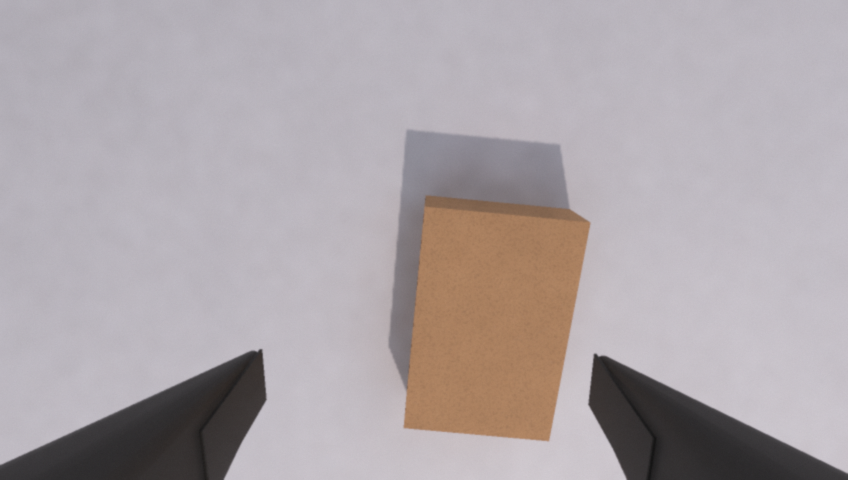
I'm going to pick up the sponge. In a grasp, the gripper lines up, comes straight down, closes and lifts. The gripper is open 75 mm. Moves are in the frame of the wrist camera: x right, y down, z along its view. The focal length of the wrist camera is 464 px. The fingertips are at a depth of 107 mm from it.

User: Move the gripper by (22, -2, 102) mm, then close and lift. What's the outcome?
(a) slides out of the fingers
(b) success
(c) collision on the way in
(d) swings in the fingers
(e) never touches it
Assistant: c
